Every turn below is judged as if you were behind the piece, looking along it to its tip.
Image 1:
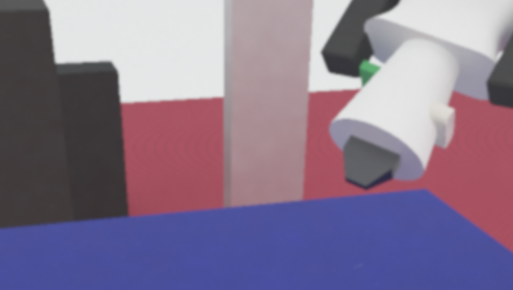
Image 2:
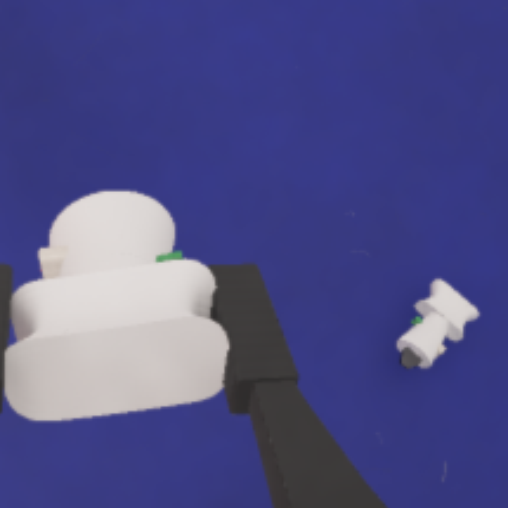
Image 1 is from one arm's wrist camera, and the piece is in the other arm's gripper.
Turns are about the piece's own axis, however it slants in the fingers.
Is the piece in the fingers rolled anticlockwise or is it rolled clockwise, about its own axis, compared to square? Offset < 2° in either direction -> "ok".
Anticlockwise
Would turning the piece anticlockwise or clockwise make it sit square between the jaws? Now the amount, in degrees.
12° clockwise
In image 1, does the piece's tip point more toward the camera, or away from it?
Toward
